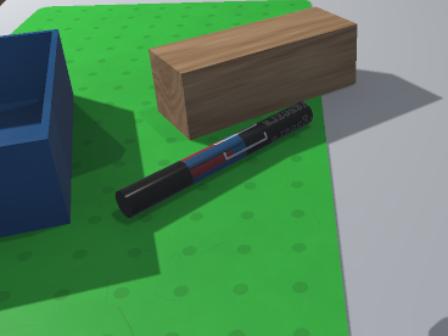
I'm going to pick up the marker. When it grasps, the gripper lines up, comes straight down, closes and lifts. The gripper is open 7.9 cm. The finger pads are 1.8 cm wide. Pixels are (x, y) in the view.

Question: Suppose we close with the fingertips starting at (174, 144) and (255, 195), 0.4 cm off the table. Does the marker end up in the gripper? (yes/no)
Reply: yes
